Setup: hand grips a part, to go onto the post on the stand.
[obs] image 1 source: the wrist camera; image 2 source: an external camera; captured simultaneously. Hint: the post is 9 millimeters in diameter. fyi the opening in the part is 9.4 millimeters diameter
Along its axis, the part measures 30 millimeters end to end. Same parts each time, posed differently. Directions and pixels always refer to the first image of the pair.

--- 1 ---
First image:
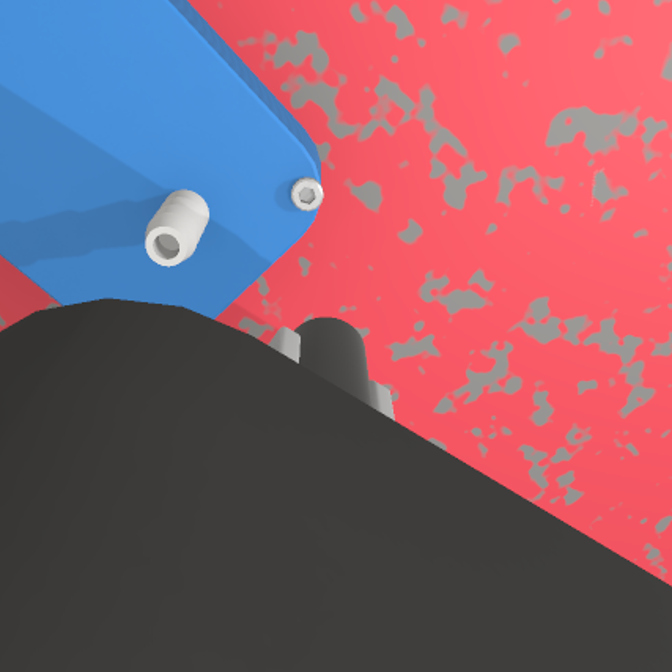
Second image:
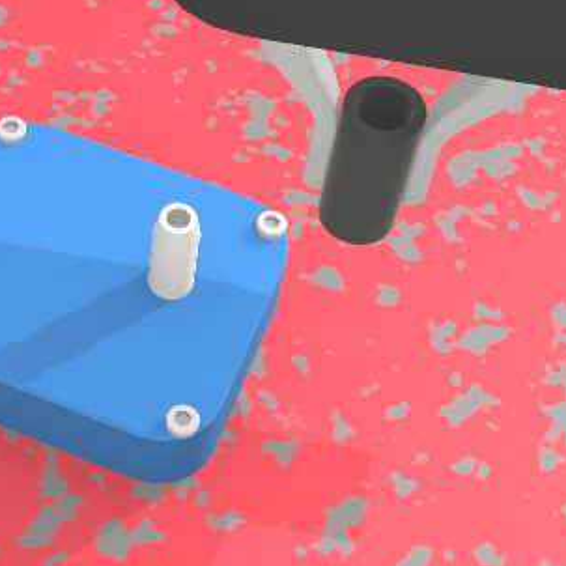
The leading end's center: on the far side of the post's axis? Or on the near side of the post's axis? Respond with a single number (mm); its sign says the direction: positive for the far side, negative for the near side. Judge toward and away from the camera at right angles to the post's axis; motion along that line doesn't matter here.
8.3
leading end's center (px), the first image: (325, 353)

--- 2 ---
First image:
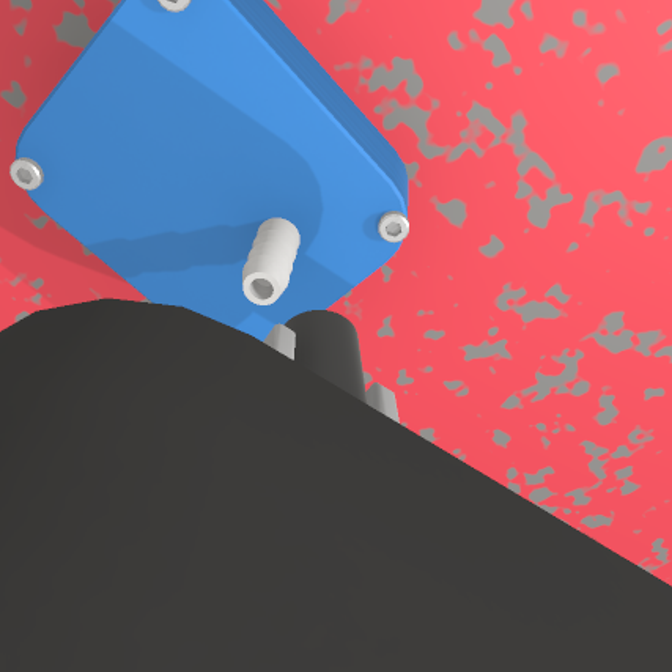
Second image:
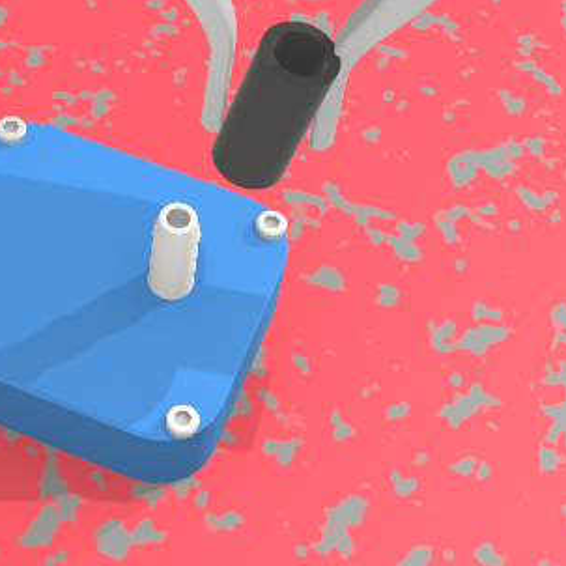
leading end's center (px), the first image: (317, 341)
